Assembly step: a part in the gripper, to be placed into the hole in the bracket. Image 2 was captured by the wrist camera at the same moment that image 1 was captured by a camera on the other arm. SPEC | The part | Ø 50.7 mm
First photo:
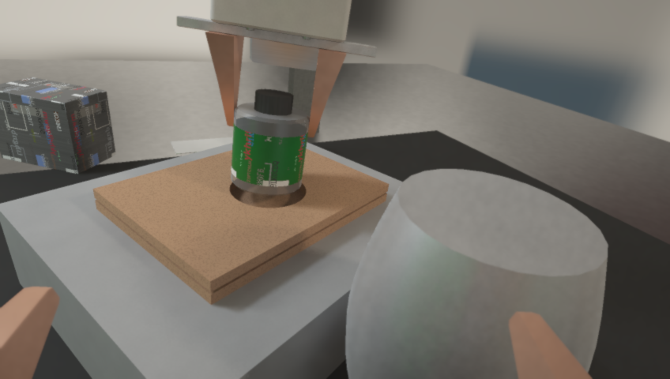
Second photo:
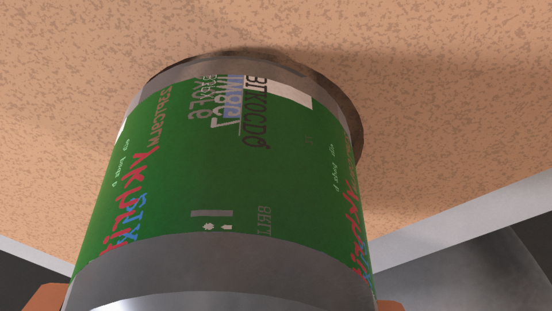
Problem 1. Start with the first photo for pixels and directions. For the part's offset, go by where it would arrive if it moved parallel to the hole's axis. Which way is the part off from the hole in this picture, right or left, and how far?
Left, 2 mm
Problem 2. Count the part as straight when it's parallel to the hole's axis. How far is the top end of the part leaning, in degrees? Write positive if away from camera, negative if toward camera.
+4°
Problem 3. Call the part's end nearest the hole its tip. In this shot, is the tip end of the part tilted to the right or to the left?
It's tilted to the left.
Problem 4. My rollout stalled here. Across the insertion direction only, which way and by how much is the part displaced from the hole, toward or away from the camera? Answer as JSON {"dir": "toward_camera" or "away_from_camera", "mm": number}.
{"dir": "away_from_camera", "mm": 3}
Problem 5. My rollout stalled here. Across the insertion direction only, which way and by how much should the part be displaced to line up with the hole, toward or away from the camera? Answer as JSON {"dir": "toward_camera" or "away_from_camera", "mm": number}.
{"dir": "toward_camera", "mm": 3}
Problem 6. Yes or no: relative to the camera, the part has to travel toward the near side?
Yes
